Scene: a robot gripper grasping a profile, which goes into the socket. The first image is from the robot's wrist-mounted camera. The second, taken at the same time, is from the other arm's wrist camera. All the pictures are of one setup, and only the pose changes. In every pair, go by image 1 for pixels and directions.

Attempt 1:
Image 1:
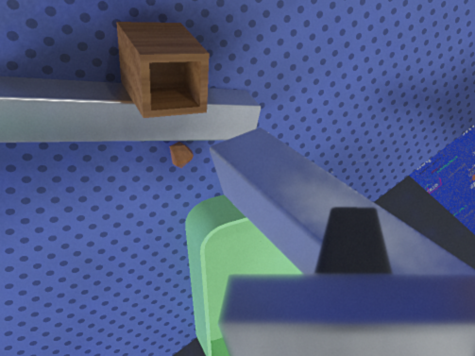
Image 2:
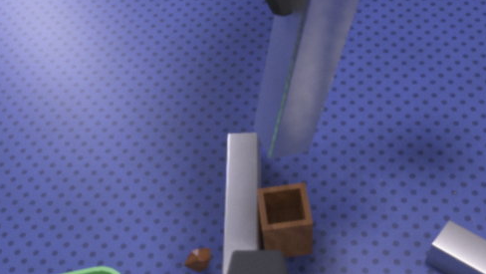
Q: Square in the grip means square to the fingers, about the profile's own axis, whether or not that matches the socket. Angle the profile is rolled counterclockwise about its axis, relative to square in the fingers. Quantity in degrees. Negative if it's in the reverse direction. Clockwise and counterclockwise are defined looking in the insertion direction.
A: 0
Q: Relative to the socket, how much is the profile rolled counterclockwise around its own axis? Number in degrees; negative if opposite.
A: 15

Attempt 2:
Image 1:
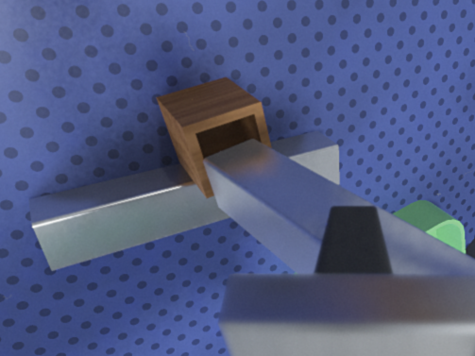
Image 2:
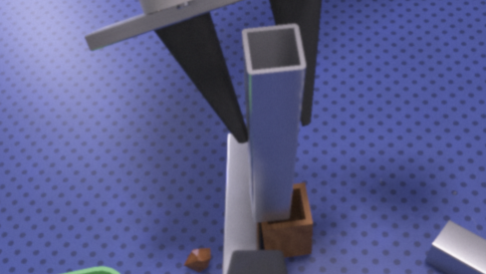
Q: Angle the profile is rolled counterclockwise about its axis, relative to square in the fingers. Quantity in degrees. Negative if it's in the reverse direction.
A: -1
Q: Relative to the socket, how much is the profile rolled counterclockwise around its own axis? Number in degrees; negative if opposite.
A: 0
